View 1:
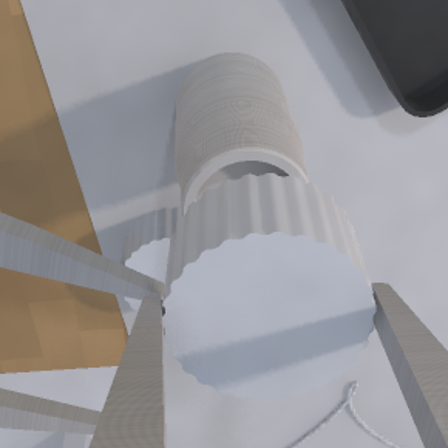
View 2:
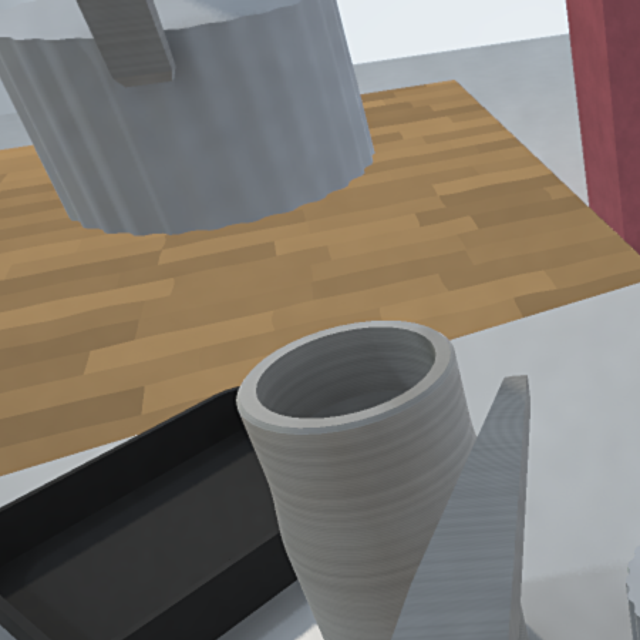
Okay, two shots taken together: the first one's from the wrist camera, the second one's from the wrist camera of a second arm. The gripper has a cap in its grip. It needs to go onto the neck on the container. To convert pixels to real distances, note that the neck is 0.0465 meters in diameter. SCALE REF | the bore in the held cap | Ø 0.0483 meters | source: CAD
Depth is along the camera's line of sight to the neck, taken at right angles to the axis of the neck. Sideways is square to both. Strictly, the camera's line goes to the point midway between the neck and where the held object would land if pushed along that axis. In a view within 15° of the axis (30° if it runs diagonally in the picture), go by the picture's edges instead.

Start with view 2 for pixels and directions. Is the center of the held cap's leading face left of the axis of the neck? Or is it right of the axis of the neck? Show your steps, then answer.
Leading end at [227, 173], neck at [347, 368]
Gap along the axis ≈ 45.1 mm
Pushed straight on, it lands at [301, 379]
Its miss has a component of 47.9 px left
Scale that way ≈ 4.9 px/mm
Offset = 47.9 / 4.9 = 9.8 mm
Answer: left
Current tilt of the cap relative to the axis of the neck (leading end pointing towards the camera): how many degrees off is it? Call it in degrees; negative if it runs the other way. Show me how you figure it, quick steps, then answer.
If it were straight, the cap would be seen about 75° from end-on
It's seen about 73° from end-on
Its rear end leans 75 - 73 = 2° towards the camera, so its leading end points away from the camera
Answer: -2
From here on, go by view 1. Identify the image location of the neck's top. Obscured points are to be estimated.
[248, 211]
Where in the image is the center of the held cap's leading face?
[262, 259]
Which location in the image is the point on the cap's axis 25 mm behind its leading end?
[267, 313]
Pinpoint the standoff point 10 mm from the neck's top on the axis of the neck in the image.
[250, 226]
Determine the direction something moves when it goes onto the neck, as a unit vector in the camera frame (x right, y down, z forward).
[-0.05, -0.63, 0.78]
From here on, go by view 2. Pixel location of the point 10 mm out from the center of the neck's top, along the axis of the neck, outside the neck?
[335, 328]
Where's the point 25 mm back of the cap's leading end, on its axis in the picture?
[175, 29]
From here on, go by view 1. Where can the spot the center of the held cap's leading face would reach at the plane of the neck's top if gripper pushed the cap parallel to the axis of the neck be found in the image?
[248, 186]
